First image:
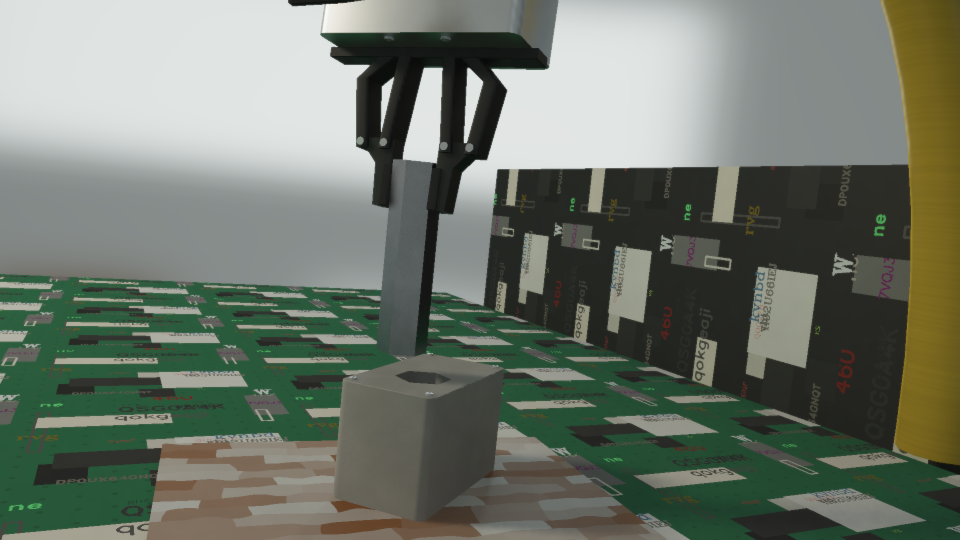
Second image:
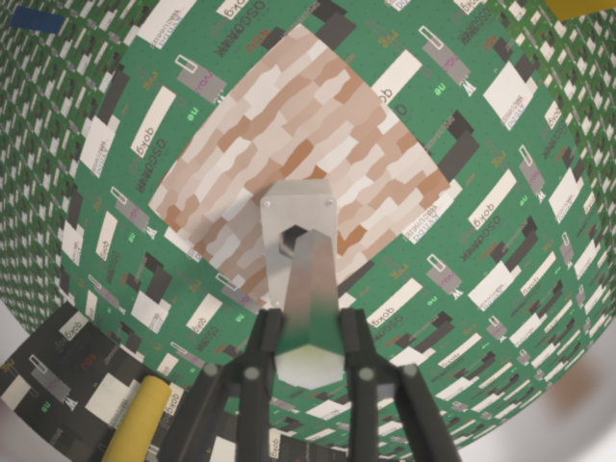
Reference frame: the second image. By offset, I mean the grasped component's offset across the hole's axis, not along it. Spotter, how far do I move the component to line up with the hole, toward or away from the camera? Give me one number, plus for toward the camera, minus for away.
-5.3 mm

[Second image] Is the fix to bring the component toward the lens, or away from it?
Away from the lens, 5.3 mm.

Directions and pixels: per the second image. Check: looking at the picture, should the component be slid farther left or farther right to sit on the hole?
Farther left
